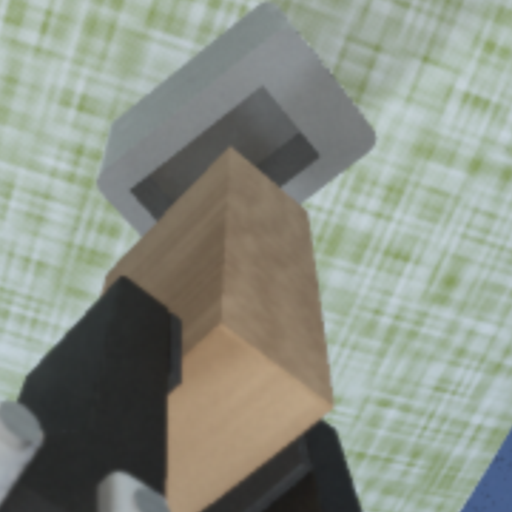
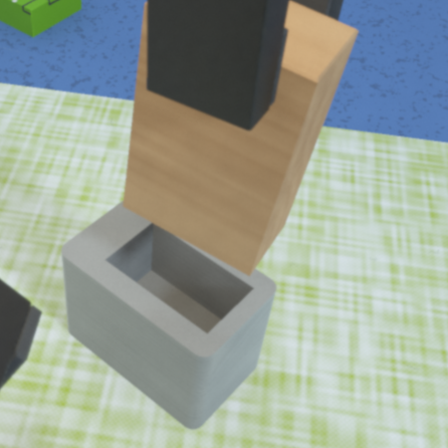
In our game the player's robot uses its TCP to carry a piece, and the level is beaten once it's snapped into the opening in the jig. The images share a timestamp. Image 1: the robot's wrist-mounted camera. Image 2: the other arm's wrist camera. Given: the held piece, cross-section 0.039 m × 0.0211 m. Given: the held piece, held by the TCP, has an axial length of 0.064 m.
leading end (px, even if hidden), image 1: [205, 242]
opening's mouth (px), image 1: [224, 173]
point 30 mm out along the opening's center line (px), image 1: [232, 223]
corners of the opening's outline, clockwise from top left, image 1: [128, 190], [262, 85], [321, 156], [189, 256]
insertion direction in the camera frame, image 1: [-0.02, -0.30, 0.95]
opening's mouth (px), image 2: [178, 273]
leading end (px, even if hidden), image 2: [203, 217]
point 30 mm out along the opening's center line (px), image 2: [185, 204]
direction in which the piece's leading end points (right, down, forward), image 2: [-0.10, 0.63, 0.77]
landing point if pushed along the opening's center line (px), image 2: [195, 287]
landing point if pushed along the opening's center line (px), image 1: [200, 189]
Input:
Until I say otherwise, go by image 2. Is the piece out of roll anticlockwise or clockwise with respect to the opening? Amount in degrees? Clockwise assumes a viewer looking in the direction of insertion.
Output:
10 deg anticlockwise
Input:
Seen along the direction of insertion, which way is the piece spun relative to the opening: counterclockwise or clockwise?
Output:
It's spun counterclockwise.
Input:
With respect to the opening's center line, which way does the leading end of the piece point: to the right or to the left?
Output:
left
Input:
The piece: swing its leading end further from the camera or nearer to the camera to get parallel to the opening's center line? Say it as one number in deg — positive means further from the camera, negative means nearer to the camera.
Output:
-3
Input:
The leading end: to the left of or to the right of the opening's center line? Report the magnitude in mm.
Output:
5.4 mm right
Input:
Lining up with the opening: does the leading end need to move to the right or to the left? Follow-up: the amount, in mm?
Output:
5.4 mm left
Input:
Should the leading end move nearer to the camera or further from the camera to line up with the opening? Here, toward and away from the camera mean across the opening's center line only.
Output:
further
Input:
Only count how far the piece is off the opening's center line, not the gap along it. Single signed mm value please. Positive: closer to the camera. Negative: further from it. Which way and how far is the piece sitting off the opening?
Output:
4.4
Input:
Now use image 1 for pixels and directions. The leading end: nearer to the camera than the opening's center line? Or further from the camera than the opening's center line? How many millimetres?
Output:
3.3 mm further
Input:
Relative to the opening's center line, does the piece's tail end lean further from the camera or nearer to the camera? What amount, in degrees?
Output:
3 deg further
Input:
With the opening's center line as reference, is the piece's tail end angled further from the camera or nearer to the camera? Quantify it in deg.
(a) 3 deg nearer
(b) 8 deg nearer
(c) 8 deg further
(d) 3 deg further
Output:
d
